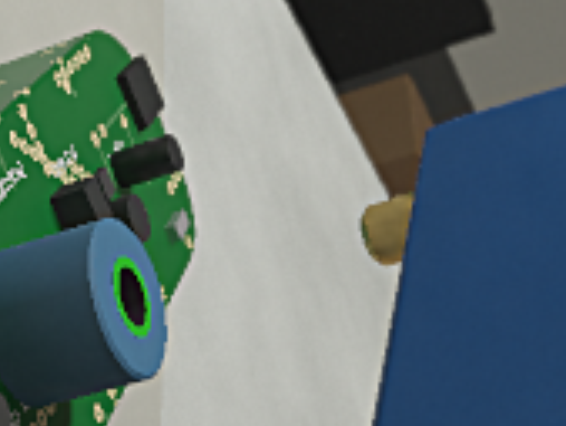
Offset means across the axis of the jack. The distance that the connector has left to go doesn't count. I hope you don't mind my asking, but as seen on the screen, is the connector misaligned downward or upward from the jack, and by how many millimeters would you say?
Downward, 1 mm
